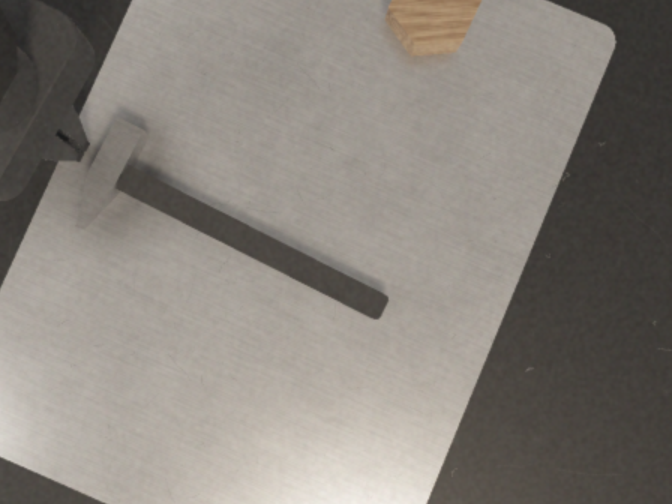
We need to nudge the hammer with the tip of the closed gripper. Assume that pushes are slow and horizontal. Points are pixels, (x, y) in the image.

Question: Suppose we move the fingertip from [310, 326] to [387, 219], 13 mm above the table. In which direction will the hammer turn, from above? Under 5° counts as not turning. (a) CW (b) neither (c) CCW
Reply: c
